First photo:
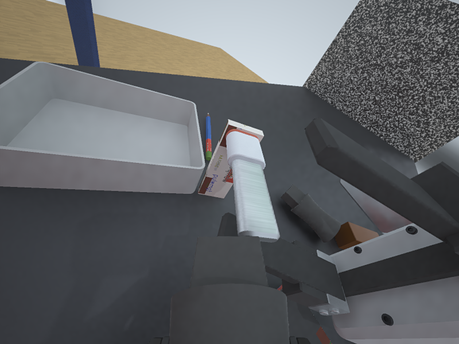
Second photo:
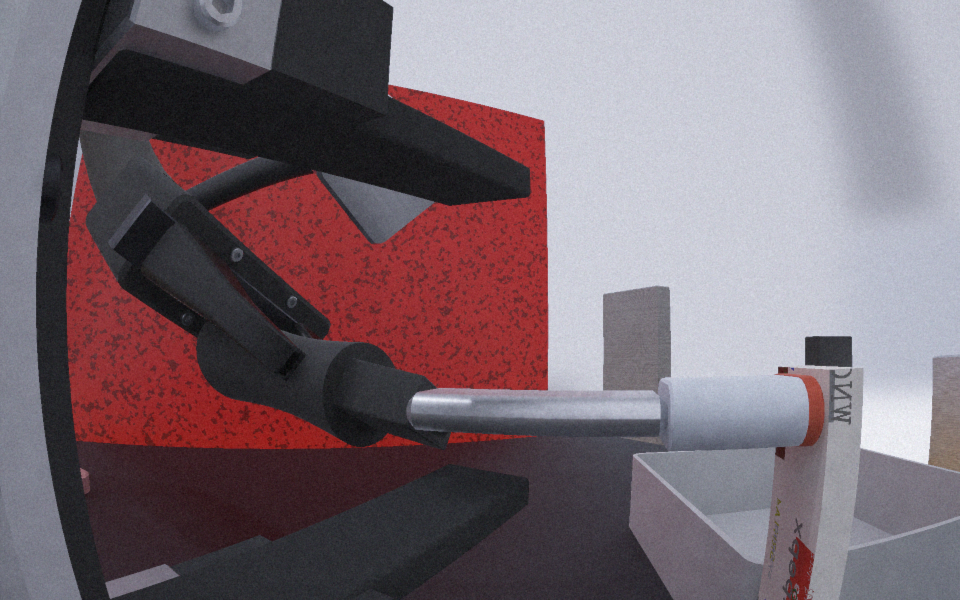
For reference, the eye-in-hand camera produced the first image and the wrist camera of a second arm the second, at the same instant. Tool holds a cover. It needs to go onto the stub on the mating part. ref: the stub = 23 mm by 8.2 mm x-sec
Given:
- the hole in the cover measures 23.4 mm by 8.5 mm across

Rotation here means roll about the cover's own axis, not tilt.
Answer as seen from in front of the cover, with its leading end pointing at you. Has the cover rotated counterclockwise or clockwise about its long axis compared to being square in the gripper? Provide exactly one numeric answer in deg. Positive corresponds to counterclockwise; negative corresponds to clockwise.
0
